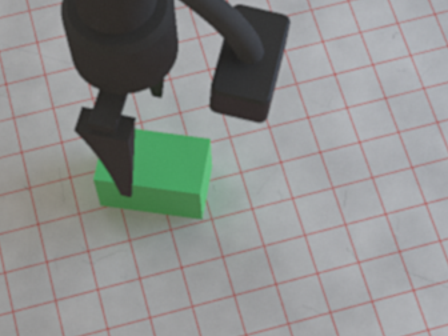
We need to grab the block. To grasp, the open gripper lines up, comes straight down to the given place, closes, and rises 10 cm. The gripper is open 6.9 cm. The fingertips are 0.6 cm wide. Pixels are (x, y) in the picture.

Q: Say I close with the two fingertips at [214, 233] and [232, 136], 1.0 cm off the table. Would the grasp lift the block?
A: No
